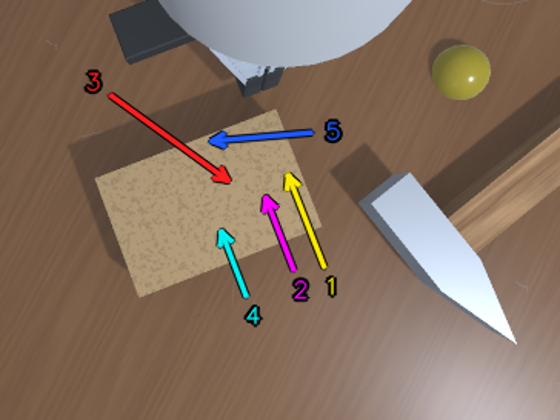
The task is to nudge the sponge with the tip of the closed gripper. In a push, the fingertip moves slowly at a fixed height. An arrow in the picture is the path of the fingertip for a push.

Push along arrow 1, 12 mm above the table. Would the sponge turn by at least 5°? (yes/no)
yes
